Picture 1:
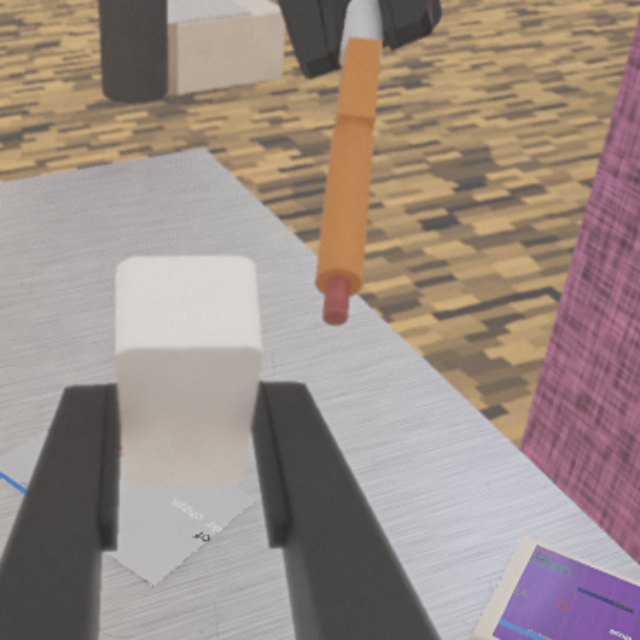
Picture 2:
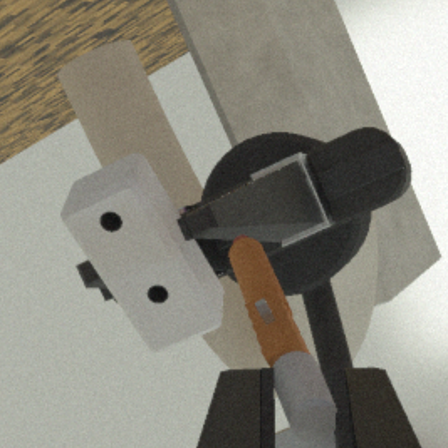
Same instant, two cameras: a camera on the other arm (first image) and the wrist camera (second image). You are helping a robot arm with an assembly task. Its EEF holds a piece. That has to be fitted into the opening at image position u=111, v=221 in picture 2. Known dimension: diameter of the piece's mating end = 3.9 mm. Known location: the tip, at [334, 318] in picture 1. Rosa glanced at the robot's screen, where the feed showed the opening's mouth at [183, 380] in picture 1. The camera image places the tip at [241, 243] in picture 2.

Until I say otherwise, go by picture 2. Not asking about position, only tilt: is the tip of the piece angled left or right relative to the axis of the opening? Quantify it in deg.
Left, 7°

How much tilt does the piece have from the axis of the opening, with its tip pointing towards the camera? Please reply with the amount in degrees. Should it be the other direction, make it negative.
-9

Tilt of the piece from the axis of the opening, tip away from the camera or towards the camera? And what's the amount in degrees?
Away, 9°
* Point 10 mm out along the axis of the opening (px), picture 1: [181, 330]
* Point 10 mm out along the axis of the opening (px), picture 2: [104, 242]
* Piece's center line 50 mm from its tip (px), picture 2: [282, 341]
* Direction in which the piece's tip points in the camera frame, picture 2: [-0.16, -0.43, 0.89]
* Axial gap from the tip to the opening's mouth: 0.5 mm
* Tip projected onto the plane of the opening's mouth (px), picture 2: [242, 242]
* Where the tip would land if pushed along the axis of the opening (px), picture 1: [335, 321]
